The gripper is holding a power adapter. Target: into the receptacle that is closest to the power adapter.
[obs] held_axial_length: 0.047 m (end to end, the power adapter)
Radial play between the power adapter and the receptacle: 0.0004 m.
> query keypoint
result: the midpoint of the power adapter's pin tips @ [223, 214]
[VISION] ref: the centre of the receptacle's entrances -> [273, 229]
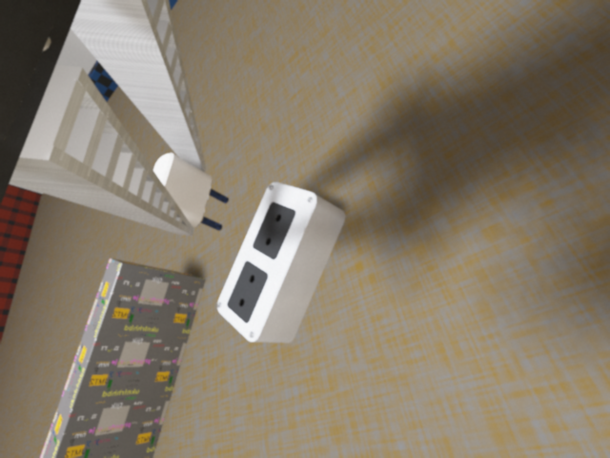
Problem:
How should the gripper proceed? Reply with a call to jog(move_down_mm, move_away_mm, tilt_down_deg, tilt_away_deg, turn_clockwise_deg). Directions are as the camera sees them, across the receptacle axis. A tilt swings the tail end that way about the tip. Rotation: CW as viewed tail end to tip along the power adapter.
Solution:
jog(-2.4, -1.9, 4, 0, 24)
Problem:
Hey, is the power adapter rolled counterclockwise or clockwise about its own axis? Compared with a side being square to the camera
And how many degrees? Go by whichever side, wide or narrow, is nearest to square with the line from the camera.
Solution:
24 degrees counterclockwise
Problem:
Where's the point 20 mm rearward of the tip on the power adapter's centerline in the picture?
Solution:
[197, 201]
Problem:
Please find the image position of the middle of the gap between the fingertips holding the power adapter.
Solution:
[193, 200]
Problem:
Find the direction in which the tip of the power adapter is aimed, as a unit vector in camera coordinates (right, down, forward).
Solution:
[0.60, 0.35, 0.72]
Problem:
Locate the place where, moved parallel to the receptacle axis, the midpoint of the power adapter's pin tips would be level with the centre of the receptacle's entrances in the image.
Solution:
[270, 232]
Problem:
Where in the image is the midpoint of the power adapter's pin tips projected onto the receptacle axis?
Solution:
[226, 211]
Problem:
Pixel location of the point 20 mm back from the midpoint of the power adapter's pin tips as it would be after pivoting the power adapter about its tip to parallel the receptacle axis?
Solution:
[196, 203]
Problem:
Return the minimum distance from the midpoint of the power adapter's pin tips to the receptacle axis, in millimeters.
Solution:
3
